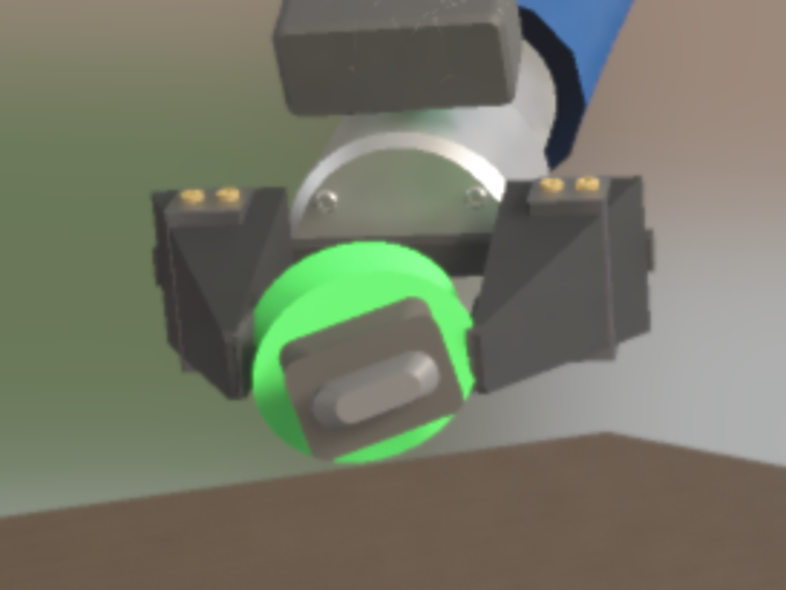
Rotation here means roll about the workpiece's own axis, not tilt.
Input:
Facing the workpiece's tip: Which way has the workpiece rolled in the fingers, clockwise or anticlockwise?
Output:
anticlockwise

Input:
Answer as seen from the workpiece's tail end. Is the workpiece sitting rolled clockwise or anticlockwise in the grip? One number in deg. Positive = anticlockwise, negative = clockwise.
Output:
-16

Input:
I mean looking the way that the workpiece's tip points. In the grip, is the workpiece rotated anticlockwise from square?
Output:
no
